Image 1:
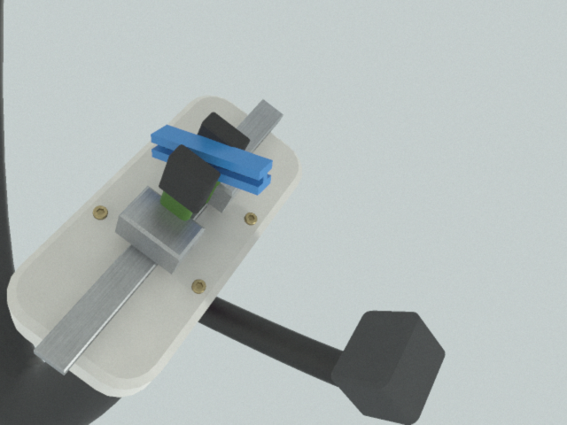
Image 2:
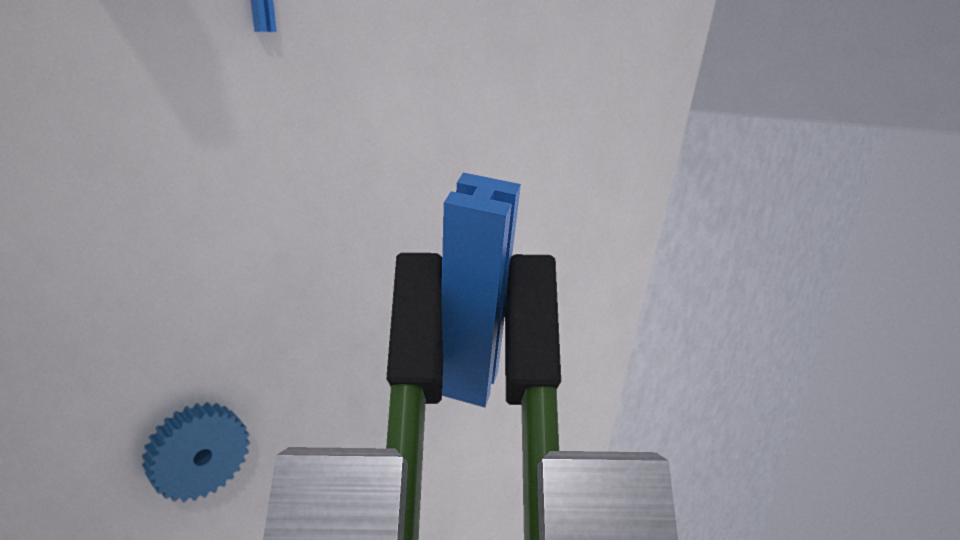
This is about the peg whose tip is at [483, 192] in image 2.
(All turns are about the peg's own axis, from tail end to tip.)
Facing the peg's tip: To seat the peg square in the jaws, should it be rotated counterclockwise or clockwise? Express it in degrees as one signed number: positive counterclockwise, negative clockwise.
16
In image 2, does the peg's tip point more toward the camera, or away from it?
Toward
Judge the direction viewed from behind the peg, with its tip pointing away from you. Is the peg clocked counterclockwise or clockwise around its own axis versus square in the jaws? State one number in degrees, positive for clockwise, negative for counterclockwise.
-16
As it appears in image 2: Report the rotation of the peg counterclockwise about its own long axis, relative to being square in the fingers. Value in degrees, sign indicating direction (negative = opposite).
-16
